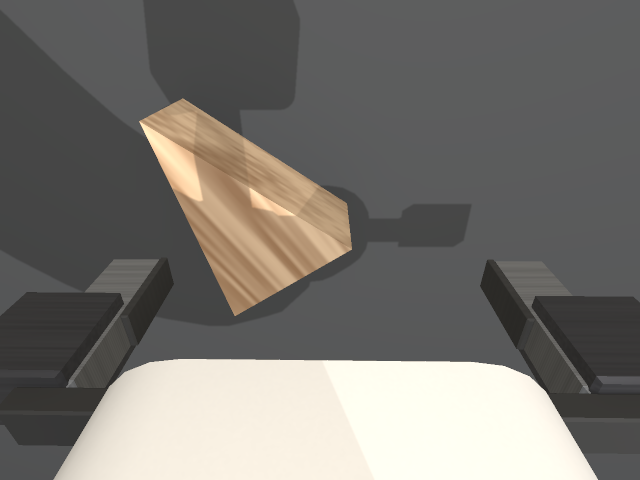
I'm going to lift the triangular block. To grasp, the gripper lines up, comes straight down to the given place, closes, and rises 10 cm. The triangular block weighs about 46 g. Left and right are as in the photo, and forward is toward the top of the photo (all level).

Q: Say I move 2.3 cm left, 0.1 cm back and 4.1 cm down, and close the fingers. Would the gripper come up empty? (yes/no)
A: no
